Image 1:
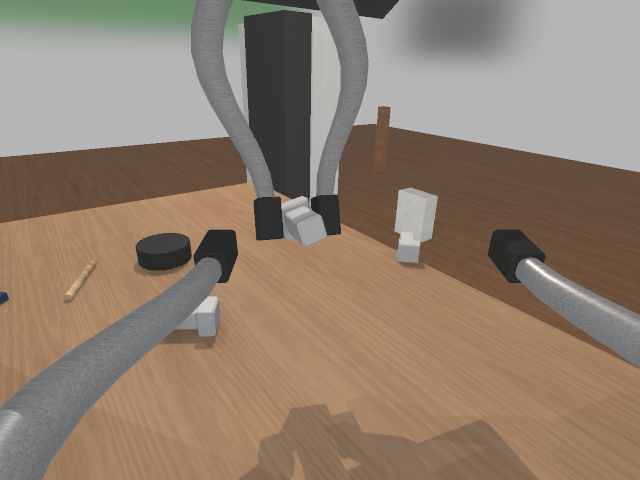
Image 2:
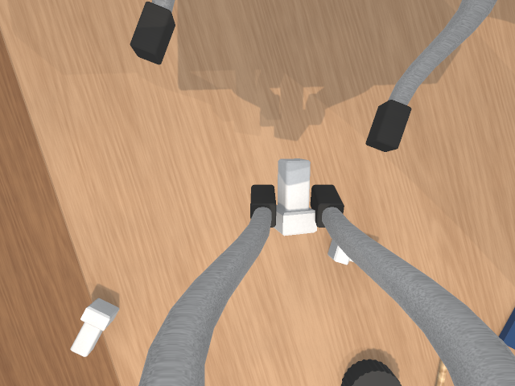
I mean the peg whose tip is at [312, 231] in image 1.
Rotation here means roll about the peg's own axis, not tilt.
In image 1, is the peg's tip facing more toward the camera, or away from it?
Toward
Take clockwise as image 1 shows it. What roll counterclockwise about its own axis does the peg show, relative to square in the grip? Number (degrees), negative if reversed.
18
